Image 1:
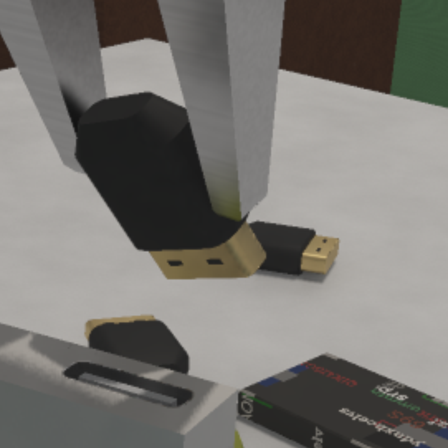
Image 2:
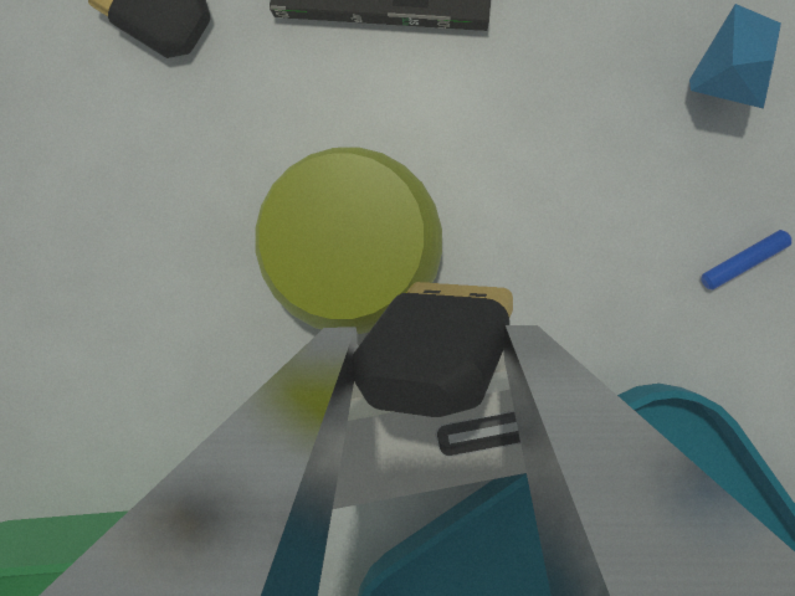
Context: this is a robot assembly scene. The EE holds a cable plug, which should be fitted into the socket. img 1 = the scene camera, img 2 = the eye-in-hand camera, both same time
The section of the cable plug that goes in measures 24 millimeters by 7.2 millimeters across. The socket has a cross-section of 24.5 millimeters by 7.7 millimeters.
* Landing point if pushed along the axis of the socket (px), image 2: (459, 297)
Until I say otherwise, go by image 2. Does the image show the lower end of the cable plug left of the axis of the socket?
Yes
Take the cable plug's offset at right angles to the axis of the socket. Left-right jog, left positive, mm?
-7.0 mm
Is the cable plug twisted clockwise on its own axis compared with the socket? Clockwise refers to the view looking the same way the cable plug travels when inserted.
Yes
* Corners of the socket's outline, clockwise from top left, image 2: (435, 426), (533, 407), (539, 438), (441, 457)
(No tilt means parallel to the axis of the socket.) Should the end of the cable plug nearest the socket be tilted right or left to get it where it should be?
left
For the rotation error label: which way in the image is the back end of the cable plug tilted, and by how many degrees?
Left, 17.7°
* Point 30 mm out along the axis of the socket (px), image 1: (133, 225)
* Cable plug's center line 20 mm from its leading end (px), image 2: (435, 344)
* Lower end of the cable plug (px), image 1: (215, 267)
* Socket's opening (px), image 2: (487, 432)
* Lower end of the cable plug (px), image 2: (461, 298)
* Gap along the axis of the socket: 11.4 mm
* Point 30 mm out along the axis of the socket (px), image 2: (499, 463)
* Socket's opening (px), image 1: (127, 383)
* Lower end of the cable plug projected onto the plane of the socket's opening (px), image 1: (211, 320)
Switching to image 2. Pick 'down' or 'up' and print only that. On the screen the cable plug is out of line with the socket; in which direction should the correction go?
down
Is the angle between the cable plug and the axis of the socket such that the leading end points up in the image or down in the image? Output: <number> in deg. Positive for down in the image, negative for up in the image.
-27.4
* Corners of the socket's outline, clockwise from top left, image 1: (58, 374), (80, 359), (197, 392), (177, 409)
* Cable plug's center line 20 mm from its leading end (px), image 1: (164, 187)
